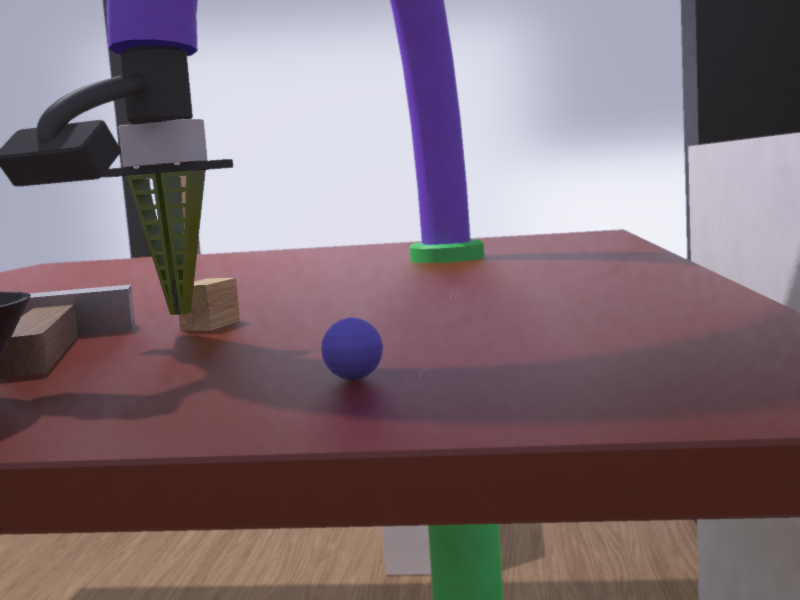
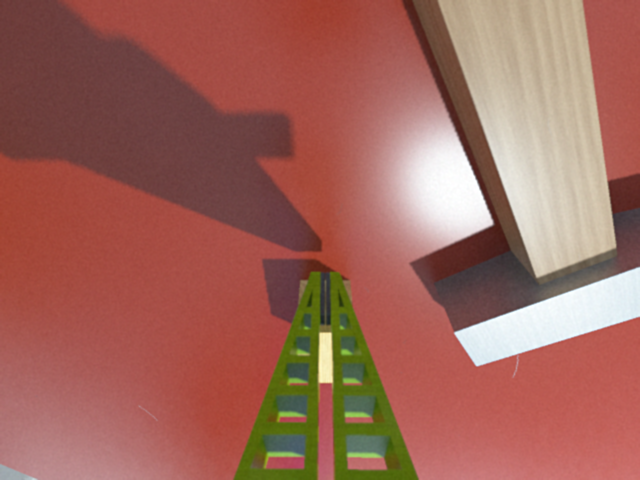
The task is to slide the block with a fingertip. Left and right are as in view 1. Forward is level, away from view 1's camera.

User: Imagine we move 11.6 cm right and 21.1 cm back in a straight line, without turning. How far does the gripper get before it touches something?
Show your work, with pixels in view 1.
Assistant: Path of the gripper's tip: (180, 313) to (311, 363)
Height above the table: 1.5 cm to 1.5 cm
Nothing is in the way.
Answer: All the way
